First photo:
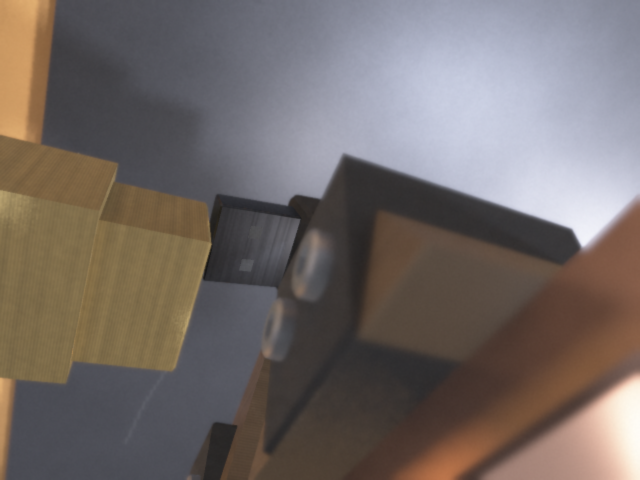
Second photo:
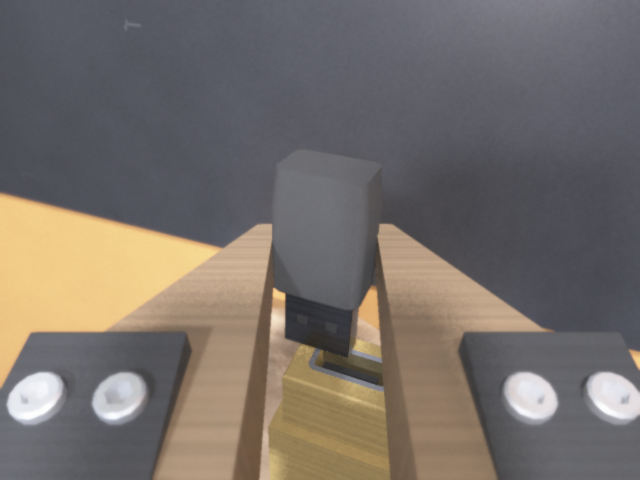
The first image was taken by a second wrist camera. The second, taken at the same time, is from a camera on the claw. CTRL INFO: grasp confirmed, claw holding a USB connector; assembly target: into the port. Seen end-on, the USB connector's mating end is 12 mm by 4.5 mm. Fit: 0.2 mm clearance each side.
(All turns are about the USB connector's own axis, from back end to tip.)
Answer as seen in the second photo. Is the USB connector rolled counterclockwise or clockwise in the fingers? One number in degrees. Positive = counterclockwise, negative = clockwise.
-21
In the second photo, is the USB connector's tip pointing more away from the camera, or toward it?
Away
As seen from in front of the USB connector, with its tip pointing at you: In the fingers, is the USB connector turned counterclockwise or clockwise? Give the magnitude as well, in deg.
Counterclockwise, 21°
